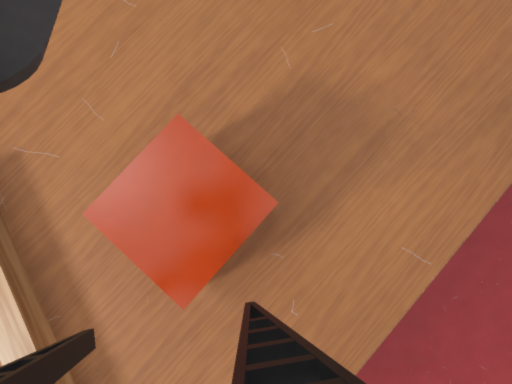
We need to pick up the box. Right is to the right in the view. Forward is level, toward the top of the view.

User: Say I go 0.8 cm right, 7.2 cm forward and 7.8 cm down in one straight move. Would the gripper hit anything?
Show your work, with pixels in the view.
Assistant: Path of the gripper's tip: (171, 325) to (218, 175)
Height above the table: 8.7 cm to 0.9 cm
After 4.2 cm, a finger hits the box at (131, 249).
Answer: Yes
